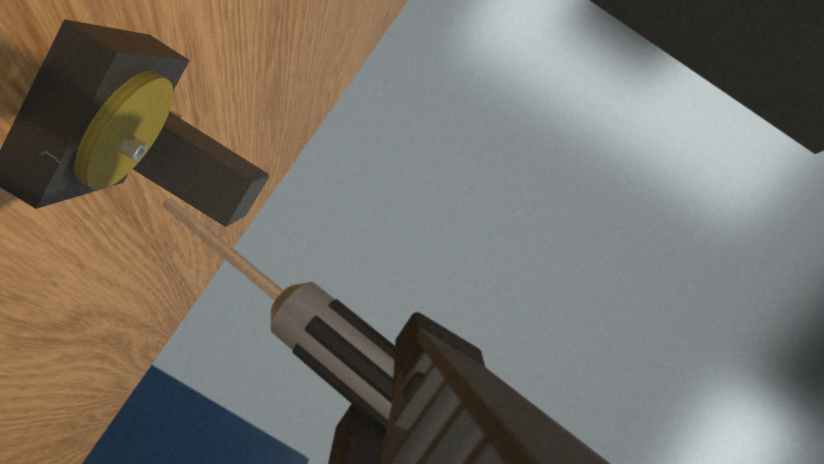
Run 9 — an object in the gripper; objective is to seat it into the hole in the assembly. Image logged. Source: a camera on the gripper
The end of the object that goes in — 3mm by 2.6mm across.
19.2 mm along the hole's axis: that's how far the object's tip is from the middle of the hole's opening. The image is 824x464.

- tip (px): [167, 202]
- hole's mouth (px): [141, 152]
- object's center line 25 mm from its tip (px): [243, 265]
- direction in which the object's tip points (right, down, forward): [-0.78, -0.57, 0.27]
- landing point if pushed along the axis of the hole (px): [94, 157]
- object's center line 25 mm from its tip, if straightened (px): [259, 259]
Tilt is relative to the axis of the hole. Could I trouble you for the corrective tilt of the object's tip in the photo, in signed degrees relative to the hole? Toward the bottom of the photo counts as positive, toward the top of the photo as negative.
+6°
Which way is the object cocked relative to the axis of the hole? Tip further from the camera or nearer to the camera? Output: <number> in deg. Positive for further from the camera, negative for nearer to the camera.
19
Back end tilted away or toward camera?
toward
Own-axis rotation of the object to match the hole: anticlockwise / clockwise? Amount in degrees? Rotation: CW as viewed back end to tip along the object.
Unclear from this view: somewhere between 17° clockwise and 19° anticlockwise. A closer look or another angle would help.
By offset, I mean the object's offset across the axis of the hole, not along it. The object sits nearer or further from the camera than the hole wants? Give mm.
Nearer, 23.9 mm.
